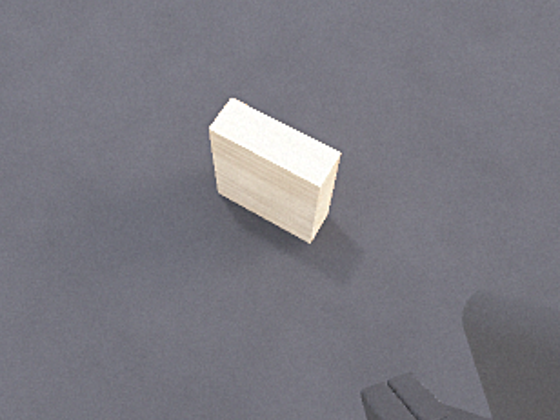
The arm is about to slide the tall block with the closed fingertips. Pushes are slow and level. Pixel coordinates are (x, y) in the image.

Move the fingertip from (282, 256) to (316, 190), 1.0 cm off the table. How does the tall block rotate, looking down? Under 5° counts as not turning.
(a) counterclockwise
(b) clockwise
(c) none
a
